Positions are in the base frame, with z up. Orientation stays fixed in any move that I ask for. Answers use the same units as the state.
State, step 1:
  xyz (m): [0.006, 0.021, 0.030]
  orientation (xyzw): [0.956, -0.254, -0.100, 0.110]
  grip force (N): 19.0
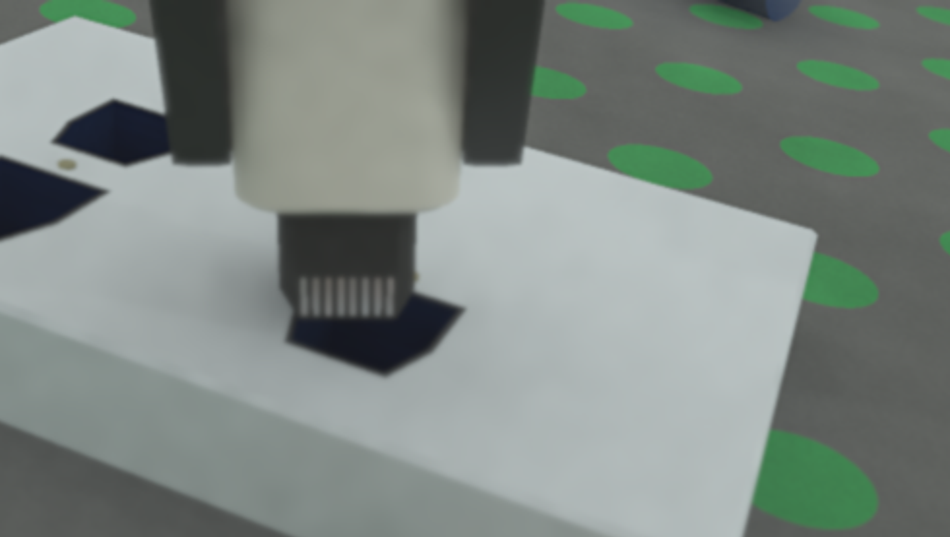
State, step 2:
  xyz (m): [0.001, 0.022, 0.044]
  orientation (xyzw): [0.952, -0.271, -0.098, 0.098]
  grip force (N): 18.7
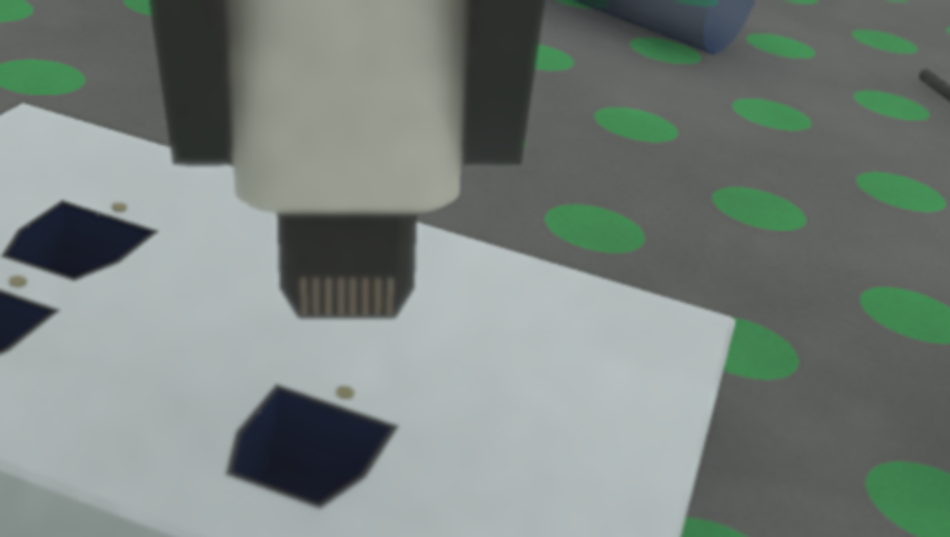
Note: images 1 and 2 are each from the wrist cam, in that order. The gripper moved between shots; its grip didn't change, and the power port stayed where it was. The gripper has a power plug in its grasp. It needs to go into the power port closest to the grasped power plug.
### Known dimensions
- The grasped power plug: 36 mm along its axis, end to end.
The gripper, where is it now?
[0.001, 0.022, 0.044]
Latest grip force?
18.7 N
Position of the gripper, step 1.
[0.006, 0.021, 0.030]
